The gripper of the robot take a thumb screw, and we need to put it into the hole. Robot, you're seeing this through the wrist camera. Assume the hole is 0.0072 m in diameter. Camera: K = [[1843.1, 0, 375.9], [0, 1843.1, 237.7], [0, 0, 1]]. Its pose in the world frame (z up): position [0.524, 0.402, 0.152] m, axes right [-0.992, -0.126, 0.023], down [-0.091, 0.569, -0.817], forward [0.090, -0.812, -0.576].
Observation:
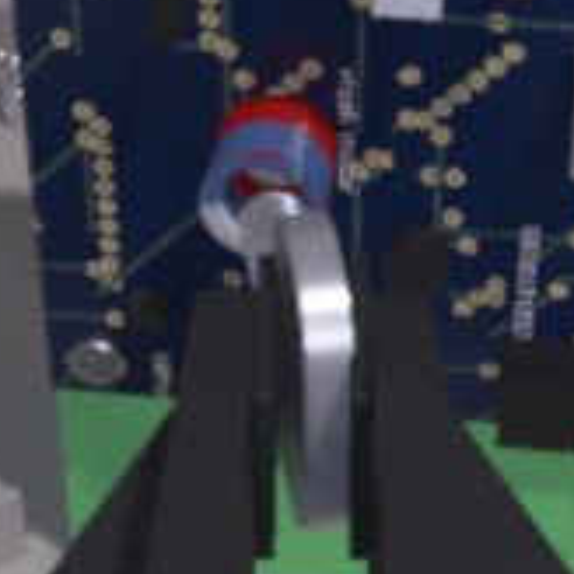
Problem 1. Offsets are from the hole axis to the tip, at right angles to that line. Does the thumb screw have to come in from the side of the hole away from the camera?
No
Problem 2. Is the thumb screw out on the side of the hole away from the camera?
No
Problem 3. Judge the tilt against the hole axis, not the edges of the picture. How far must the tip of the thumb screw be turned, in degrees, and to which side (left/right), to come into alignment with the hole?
15.6 degrees, right
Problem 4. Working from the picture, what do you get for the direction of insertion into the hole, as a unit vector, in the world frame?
[0.03, -1.00, 0.00]
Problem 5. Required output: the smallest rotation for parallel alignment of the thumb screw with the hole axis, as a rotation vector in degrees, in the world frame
[0, 0, -16]
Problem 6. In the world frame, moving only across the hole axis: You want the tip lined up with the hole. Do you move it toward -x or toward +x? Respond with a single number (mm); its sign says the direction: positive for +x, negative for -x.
1.3
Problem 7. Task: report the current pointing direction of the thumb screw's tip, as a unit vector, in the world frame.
[0.31, -0.95, 0.00]
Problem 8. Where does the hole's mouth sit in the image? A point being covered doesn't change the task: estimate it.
x=262, y=205
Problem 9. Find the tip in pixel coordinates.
x=272, y=218
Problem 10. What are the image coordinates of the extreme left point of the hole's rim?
x=223, y=195
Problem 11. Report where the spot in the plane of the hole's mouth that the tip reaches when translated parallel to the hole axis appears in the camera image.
x=276, y=198
